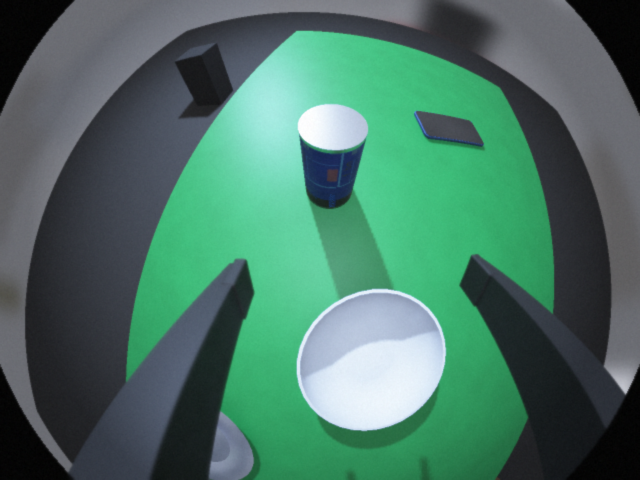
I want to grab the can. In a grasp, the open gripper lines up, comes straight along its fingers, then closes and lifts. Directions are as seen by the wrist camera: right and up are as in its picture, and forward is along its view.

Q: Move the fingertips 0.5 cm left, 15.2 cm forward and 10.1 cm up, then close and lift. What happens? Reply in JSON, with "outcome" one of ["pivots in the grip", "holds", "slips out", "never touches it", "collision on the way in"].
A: {"outcome": "holds"}

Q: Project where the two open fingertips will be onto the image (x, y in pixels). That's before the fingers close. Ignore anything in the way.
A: [291, 164] and [372, 165]

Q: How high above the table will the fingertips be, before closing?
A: 6.4 cm

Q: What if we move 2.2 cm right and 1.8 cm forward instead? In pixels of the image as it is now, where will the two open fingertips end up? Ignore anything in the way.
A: [308, 271] and [474, 264]

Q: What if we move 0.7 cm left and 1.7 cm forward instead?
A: [249, 270] and [435, 266]
